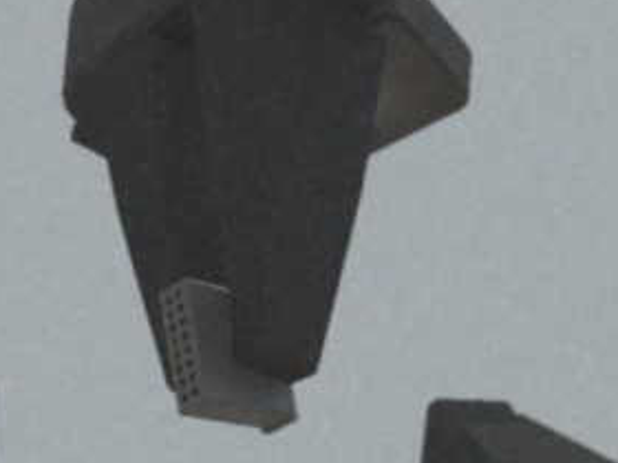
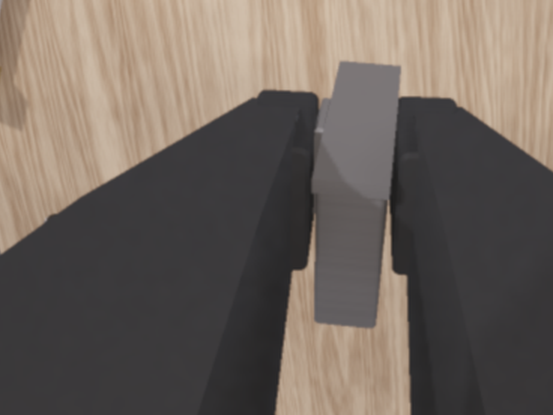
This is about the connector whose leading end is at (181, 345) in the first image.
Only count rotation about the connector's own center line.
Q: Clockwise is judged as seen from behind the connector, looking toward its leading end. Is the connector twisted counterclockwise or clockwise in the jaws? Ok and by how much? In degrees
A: clockwise, 4°

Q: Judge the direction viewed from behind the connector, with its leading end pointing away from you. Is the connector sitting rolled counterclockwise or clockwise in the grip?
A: clockwise

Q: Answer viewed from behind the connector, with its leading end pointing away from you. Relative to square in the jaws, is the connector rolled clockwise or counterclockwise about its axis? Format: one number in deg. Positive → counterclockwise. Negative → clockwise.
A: -4

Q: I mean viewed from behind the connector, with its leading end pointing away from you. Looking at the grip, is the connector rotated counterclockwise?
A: no
